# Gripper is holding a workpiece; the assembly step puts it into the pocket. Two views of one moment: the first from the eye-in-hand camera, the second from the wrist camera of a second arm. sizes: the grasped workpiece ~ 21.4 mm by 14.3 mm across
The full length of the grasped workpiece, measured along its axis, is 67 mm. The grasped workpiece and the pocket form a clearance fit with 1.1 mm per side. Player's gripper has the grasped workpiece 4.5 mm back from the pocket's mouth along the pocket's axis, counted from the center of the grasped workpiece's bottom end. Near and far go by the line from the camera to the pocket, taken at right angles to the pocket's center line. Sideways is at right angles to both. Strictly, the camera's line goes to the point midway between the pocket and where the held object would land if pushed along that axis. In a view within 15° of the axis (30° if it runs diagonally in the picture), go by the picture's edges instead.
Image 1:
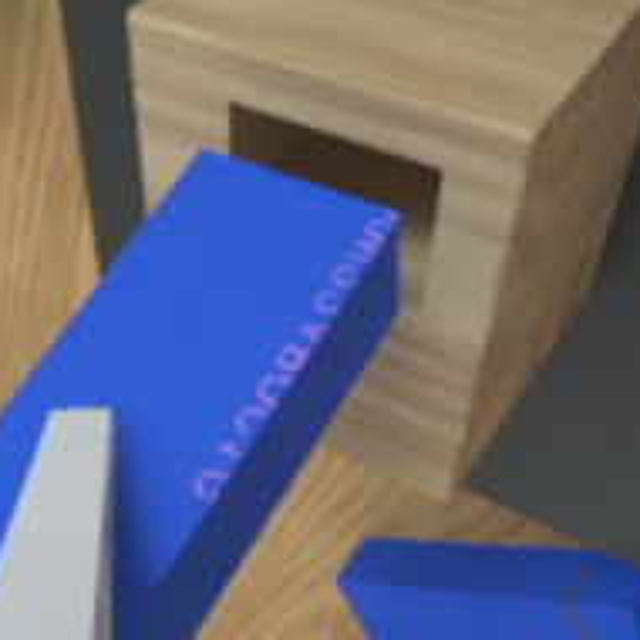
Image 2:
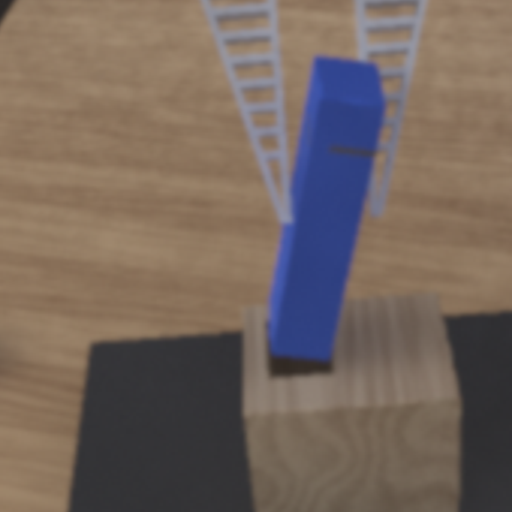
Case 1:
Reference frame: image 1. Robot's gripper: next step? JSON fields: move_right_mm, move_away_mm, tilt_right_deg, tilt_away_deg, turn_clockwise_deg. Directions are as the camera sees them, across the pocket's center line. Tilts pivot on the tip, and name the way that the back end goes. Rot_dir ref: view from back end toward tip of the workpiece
{"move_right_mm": 0.0, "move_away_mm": 0.0, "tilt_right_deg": -8, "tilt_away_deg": -10, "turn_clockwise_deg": 0}

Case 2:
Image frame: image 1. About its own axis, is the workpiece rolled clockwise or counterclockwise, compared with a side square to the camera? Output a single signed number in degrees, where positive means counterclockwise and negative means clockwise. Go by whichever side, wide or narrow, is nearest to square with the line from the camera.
+27
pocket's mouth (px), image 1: (326, 206)
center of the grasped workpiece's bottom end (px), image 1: (304, 228)
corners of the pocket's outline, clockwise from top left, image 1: (228, 100), (444, 170), (421, 308), (231, 235)
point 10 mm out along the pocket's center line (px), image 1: (275, 259)
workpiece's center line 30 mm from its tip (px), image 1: (142, 463)
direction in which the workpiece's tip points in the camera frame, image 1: [0.52, -0.79, 0.31]
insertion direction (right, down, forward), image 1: [0.56, -0.66, 0.50]
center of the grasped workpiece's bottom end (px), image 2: (298, 332)
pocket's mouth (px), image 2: (299, 346)
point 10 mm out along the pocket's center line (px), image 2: (297, 313)
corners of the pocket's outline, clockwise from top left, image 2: (265, 320), (330, 316), (335, 373), (267, 379)
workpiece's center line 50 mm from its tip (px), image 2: (335, 150)
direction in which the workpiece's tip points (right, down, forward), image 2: [-0.14, 0.78, 0.60]
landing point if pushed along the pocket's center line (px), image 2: (299, 346)
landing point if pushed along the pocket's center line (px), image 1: (326, 205)
